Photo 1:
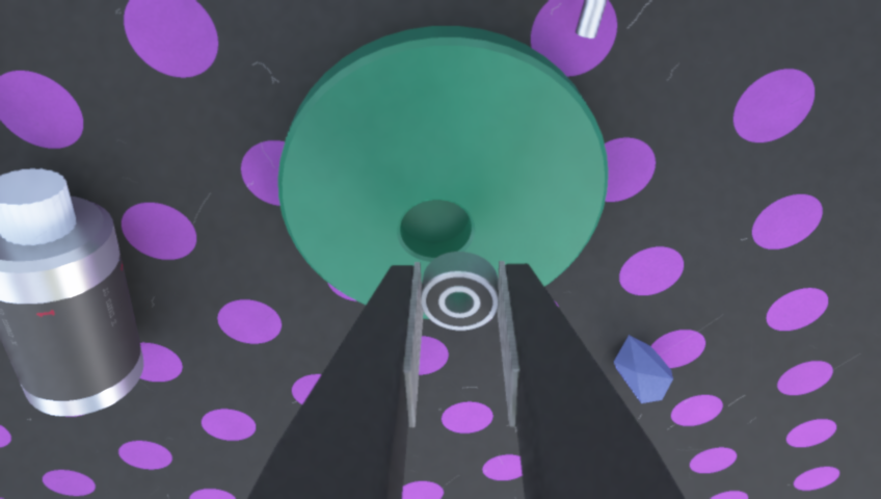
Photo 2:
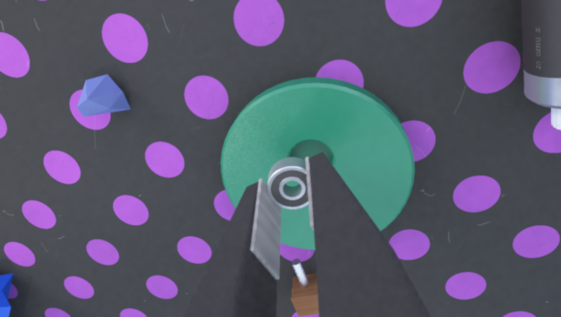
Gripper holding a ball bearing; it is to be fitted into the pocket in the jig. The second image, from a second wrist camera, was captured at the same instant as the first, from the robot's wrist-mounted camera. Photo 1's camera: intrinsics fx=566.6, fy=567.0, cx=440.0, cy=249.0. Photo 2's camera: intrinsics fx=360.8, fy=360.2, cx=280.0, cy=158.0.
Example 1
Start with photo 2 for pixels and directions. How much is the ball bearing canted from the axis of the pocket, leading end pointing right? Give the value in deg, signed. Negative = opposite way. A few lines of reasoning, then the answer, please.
Leading end at x=292, y=178
10 mm back along its center line: x=292, y=191
If it were straight, that would be at x=289, y=191
The difference has a component of 2.5 px right
At about 2.55 px/mm, that's 2.5 / 2.55 = 1.0 mm
Its rear end leans asin(1.0 / 10) = 6° that way, so its leading end points left
Final answer: -6
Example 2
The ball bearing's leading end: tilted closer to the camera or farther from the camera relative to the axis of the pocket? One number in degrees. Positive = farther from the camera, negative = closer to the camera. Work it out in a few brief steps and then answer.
If it were straight, the ball bearing would be seen about 32° from end-on
It's seen about 29° from end-on
Its rear end leans 32 - 29 = 3° closer to the camera, so its leading end points farther from the camera
Final answer: 3
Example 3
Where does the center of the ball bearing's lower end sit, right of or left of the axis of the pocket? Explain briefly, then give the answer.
Leading end at x=292, y=178, pocket at x=310, y=161
Gap along the axis ≈ 17.4 mm
Pushed straight in, it lands at x=296, y=159
Its miss has a component of 15.1 px left
Scale that way ≈ 2.18 px/mm
Offset = 15.1 / 2.18 = 6.9 mm
Final answer: left
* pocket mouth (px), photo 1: x=436, y=231
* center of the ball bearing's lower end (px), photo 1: x=460, y=281
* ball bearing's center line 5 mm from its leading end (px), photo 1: x=459, y=294
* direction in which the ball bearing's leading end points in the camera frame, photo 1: [0.06, -0.60, 0.80]
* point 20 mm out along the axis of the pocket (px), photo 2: x=308, y=184
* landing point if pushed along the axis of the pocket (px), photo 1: x=455, y=241
